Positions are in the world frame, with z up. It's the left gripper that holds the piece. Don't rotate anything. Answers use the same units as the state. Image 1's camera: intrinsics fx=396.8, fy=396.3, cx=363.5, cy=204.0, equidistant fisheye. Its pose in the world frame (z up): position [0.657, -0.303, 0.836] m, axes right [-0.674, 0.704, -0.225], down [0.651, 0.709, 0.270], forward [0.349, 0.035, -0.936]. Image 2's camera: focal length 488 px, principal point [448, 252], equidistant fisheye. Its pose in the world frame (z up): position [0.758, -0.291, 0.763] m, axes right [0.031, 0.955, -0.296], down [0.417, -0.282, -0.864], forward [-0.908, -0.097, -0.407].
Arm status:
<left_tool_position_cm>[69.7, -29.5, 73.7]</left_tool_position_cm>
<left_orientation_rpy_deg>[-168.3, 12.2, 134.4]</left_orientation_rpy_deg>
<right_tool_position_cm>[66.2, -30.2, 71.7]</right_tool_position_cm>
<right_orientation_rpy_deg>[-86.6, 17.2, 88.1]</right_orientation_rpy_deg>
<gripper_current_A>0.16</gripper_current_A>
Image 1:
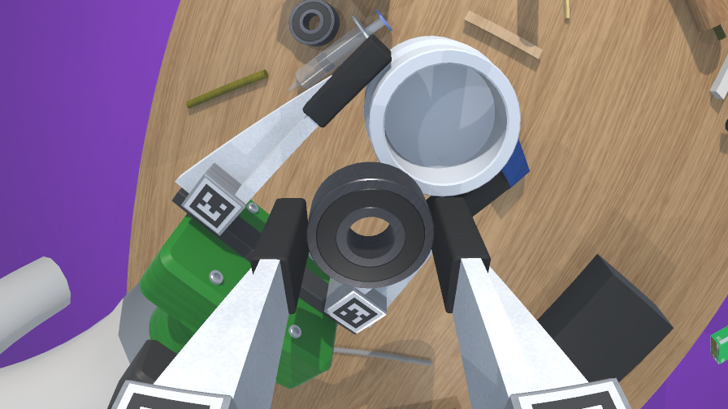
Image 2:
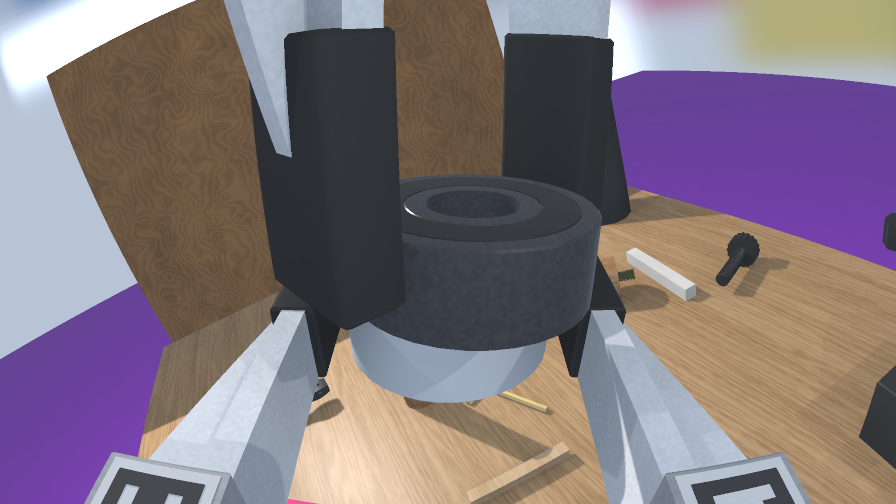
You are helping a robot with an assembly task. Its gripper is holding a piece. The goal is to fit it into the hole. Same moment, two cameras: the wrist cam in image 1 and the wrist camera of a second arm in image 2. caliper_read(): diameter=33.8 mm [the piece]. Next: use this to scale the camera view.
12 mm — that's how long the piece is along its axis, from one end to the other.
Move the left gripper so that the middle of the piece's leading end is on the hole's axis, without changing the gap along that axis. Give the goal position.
[66.3, -29.7, 73.8]
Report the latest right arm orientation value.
[-86.6, 17.2, 88.1]
